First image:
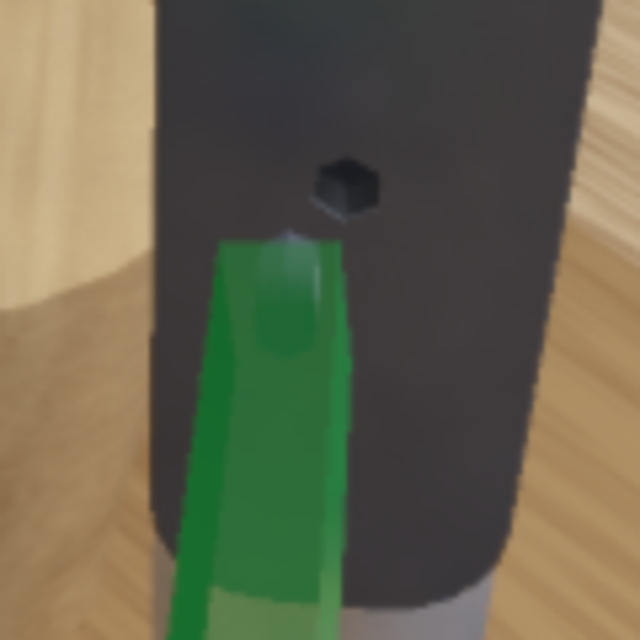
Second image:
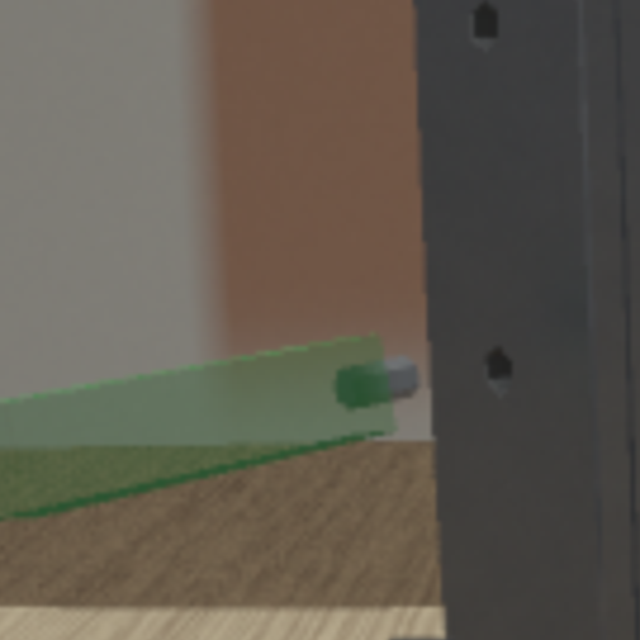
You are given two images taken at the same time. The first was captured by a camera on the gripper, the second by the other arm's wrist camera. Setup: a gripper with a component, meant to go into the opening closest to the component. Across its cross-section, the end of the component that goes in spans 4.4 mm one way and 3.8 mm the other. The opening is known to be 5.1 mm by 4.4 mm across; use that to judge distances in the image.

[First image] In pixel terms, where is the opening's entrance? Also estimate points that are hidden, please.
(346, 188)
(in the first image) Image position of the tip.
(291, 256)
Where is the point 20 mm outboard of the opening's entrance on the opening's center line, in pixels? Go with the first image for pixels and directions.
(334, 366)
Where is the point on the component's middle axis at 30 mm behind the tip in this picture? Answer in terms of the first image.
(263, 577)
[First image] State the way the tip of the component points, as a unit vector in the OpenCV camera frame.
[-0.02, -0.77, 0.64]
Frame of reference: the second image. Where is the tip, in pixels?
(409, 376)
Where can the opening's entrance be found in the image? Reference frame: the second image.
(498, 370)
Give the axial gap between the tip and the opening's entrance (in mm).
9.0 mm
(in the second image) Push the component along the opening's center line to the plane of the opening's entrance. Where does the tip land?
(479, 365)
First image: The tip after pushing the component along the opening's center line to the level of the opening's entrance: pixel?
(298, 180)
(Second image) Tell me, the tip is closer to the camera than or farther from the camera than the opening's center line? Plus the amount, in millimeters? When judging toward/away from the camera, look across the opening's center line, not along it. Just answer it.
farther, 3.3 mm
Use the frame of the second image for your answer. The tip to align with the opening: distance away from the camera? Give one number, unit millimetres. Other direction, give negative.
-3.3
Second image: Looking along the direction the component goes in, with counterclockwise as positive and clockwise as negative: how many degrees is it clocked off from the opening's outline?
8.5°
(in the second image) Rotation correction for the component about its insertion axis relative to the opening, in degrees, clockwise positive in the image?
+8.5
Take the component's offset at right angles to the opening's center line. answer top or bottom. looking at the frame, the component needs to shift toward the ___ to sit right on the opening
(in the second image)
bottom
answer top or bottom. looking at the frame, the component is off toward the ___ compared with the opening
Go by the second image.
top
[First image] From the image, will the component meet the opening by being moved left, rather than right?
No
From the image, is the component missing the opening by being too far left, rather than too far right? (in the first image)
Yes
